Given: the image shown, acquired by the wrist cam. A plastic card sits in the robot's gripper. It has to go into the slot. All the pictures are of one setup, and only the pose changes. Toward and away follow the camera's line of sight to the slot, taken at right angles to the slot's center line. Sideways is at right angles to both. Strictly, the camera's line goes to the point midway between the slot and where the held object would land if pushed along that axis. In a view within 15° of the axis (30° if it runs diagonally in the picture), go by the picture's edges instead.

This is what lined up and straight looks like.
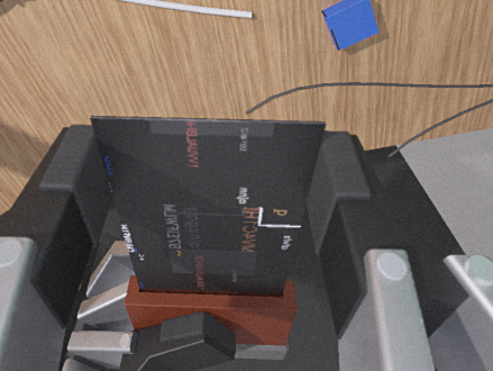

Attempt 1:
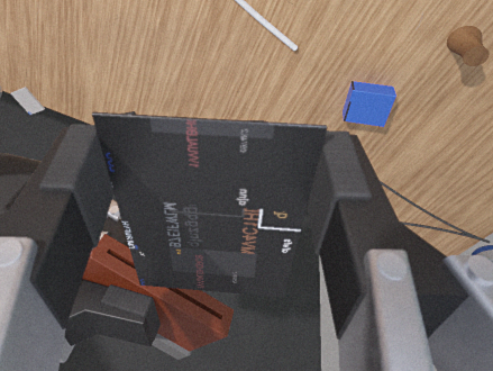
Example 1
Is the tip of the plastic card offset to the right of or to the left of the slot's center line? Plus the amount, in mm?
11.5 mm right
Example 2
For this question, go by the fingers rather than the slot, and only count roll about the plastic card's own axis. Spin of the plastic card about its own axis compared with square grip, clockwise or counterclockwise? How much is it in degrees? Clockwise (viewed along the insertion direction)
2.7° clockwise
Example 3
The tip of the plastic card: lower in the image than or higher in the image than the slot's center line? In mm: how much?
4.9 mm lower

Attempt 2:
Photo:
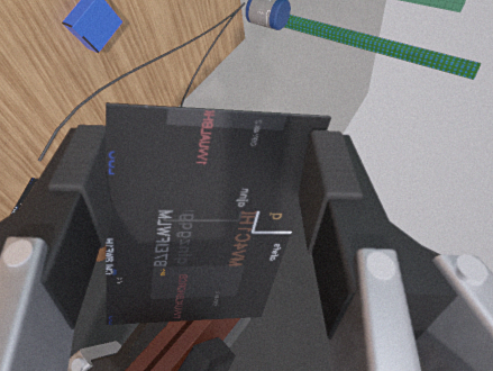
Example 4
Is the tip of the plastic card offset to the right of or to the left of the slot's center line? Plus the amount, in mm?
0.1 mm right
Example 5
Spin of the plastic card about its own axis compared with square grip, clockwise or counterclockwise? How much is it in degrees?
9.5° counterclockwise
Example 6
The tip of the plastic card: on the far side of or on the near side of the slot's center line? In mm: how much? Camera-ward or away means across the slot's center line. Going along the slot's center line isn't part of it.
0.1 mm to the near side

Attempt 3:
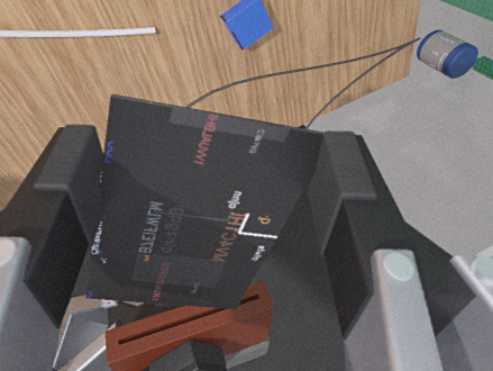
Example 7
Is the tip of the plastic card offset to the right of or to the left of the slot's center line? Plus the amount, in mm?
9.2 mm left
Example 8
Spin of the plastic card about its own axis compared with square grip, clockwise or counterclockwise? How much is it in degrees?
5.5° counterclockwise
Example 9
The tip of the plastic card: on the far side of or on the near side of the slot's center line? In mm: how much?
2.3 mm to the far side

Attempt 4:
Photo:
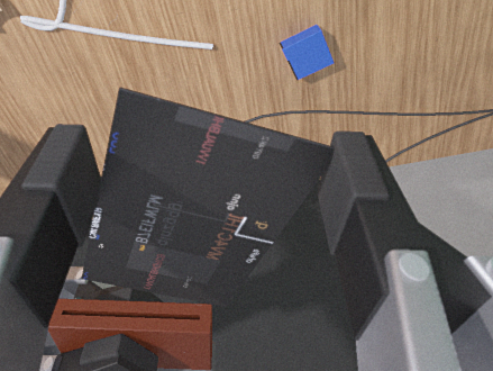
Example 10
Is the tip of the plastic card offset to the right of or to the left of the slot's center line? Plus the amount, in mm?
10.7 mm right
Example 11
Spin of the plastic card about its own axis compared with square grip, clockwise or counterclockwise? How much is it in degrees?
0.2° clockwise
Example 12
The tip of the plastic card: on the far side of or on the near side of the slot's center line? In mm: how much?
5.0 mm to the near side

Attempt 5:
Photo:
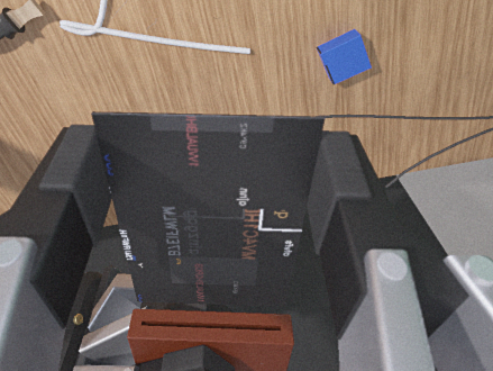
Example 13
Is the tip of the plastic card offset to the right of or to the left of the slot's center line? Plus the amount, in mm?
0.1 mm right
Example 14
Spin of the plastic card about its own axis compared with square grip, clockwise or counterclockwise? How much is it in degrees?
0.0°
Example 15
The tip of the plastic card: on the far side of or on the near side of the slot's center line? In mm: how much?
0.0 mm

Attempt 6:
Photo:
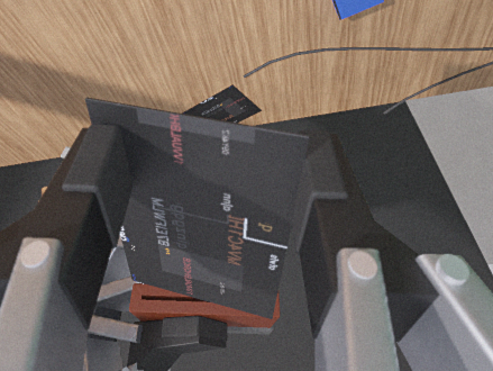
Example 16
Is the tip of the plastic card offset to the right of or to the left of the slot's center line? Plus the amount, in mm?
1.0 mm left
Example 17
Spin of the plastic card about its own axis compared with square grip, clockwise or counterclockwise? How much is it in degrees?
13.1° clockwise
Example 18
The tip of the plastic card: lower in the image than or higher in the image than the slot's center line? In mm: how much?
3.7 mm lower
